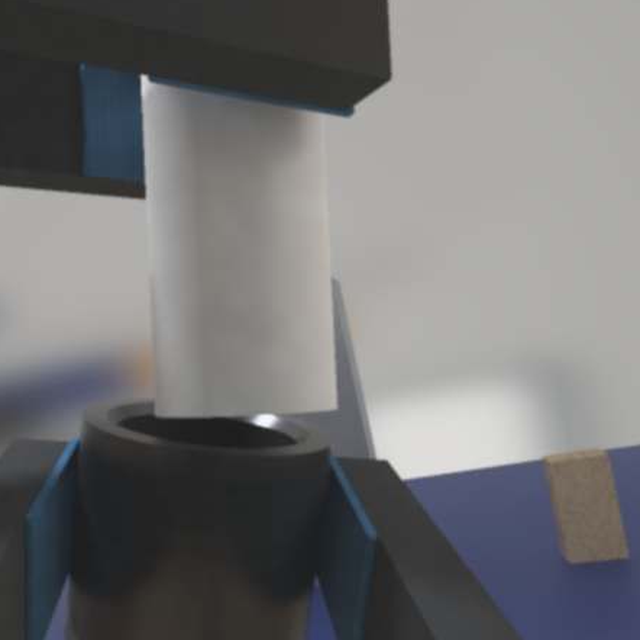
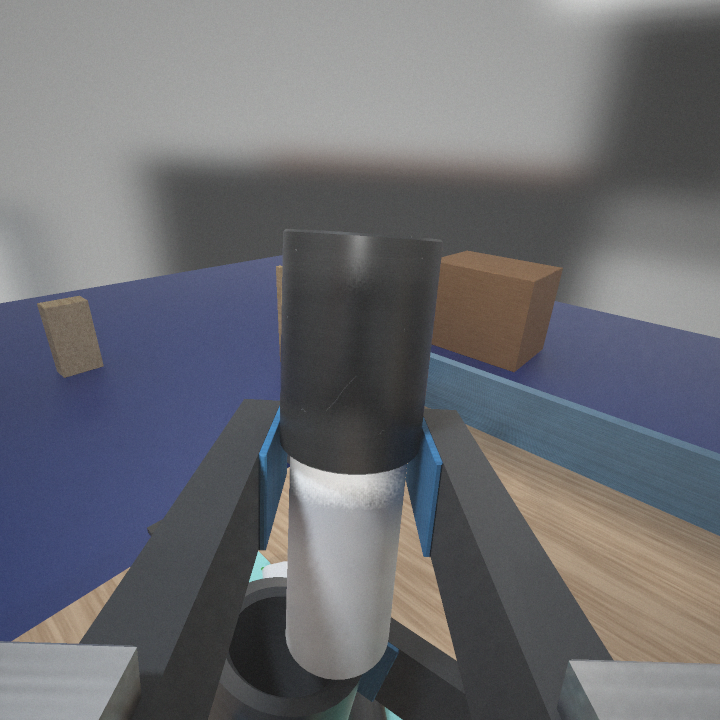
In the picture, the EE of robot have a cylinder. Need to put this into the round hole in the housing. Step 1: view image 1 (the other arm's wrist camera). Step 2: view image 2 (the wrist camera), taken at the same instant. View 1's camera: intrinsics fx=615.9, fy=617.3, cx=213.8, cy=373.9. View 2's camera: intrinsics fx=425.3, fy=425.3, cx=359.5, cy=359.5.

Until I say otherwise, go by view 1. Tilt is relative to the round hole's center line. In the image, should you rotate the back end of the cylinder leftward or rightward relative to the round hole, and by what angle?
Rightward, 8.8°
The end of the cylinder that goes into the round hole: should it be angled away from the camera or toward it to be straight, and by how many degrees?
Away from the camera, 8.1°
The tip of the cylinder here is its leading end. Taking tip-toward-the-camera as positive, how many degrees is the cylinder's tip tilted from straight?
8.1 degrees
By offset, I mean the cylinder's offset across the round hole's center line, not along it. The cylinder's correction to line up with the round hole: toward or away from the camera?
Away
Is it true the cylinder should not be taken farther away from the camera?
No
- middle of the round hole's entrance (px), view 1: [208, 421]
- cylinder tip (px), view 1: [245, 411]
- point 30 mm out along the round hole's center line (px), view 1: [226, 254]
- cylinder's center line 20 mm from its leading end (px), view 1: [240, 288]
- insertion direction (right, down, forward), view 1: [-0.11, 0.99, 0.12]
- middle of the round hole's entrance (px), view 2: [288, 634]
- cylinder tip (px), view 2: [337, 628]
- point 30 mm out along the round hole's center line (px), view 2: [313, 542]
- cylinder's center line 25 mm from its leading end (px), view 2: [342, 555]
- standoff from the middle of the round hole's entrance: 5 mm
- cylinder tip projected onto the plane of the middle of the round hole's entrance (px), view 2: [333, 642]
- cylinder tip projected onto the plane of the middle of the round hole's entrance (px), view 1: [242, 439]
